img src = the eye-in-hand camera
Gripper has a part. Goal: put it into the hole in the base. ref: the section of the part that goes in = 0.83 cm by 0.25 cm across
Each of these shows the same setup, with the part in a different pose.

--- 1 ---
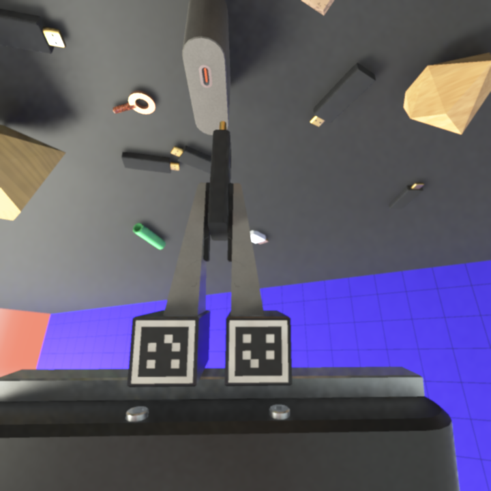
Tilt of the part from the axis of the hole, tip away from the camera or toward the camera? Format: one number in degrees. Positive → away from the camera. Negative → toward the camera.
0
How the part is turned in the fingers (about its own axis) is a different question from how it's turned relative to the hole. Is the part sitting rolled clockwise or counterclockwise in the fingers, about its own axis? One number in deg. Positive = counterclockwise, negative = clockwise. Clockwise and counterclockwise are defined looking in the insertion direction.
0
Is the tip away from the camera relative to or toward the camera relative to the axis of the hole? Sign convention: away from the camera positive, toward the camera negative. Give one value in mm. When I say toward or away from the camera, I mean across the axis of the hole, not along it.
-6.8
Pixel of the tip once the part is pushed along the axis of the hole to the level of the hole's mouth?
x=226, y=65

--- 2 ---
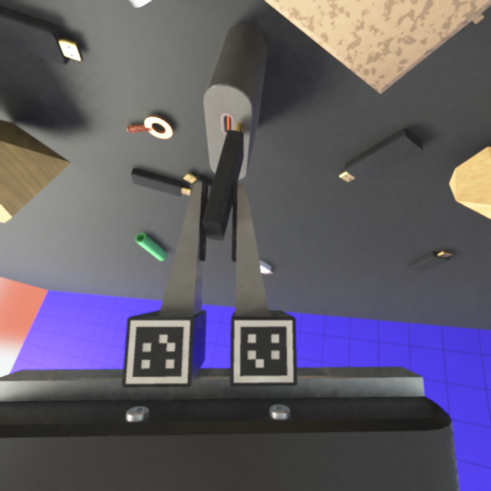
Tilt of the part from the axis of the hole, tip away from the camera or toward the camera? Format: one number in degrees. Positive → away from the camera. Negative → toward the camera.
-1
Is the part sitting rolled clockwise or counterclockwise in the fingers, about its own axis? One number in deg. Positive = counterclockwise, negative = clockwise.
0
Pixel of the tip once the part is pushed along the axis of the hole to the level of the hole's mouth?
x=240, y=127

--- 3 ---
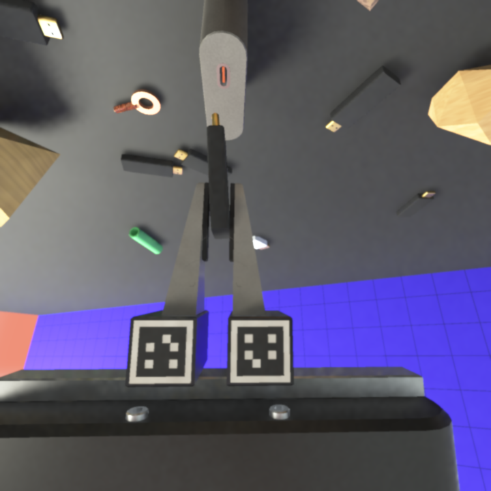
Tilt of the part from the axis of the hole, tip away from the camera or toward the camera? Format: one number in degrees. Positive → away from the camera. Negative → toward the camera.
-9
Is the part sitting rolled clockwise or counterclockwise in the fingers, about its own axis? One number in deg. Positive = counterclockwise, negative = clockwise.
0
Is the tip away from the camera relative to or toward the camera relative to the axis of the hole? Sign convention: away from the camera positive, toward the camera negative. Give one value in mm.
-0.2
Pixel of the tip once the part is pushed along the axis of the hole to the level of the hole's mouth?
x=218, y=75

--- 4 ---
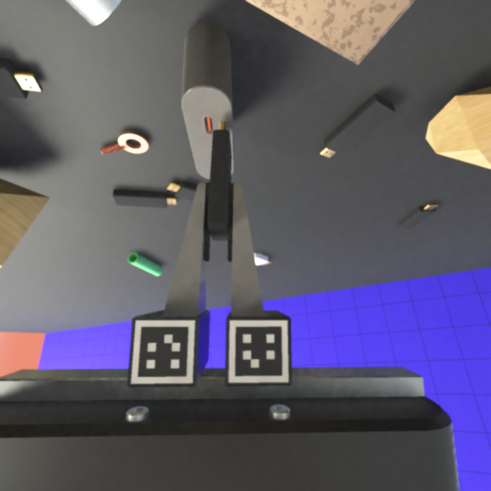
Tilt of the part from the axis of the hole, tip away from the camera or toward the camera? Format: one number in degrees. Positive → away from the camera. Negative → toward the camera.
0
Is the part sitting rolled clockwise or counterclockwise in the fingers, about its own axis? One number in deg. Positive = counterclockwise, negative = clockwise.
1
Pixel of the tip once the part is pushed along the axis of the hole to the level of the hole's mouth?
x=223, y=125

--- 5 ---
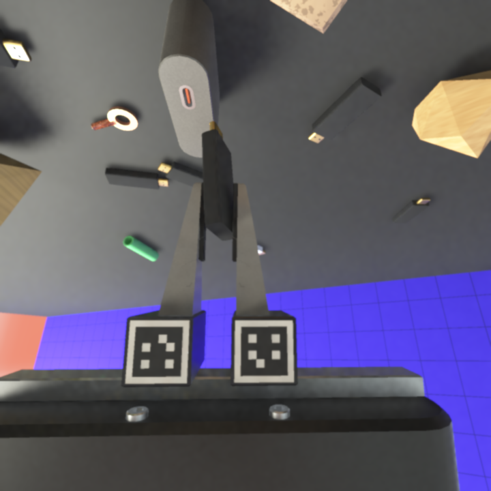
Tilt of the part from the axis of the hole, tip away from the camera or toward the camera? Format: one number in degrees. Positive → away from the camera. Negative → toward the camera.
1
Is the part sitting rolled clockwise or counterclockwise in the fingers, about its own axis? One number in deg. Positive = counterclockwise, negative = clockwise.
20
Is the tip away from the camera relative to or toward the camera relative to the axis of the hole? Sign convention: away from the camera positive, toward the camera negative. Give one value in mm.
0.2
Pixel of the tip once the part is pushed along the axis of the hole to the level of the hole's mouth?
x=217, y=103

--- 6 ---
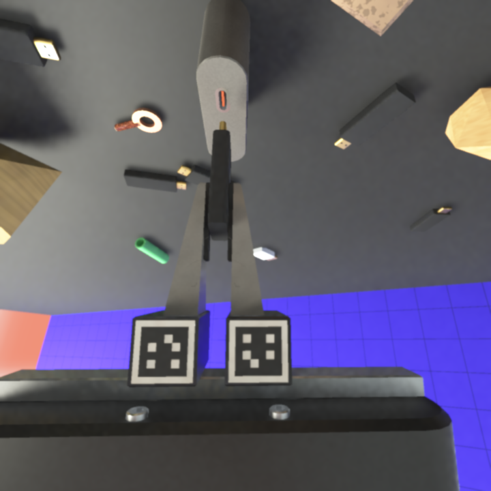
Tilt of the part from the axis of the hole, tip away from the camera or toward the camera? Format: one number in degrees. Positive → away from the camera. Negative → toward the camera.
0
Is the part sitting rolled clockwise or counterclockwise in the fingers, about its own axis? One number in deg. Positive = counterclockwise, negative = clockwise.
0
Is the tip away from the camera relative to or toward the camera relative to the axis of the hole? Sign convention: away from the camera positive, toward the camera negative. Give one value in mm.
5.2
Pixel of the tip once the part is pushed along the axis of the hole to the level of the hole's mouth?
x=224, y=112

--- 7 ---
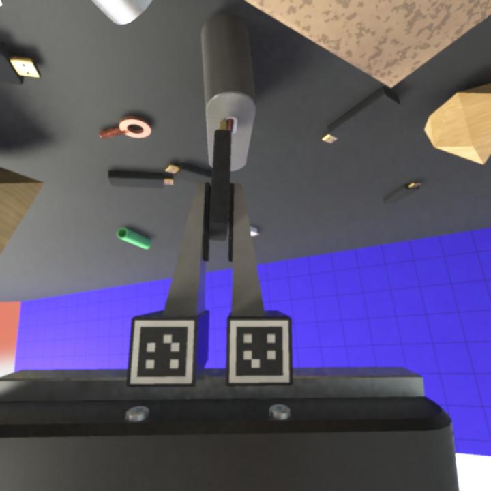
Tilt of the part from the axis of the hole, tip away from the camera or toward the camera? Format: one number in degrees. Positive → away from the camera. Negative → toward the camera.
8
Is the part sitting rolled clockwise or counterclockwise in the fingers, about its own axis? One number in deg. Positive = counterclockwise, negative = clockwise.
-6
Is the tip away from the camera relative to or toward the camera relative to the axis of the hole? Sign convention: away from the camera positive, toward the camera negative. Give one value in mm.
0.5
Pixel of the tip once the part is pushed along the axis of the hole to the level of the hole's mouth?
x=223, y=127

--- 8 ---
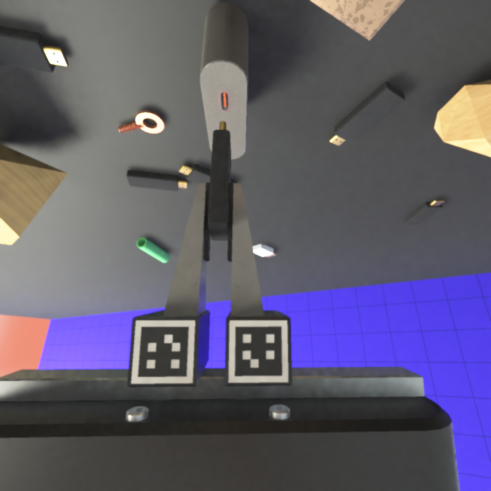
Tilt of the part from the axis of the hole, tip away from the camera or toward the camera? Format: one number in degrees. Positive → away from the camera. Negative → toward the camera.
0
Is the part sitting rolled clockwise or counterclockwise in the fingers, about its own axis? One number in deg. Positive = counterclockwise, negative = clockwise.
0
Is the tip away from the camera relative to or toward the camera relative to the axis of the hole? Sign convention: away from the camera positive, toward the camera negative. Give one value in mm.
0.0
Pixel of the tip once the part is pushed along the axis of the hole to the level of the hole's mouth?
x=224, y=101
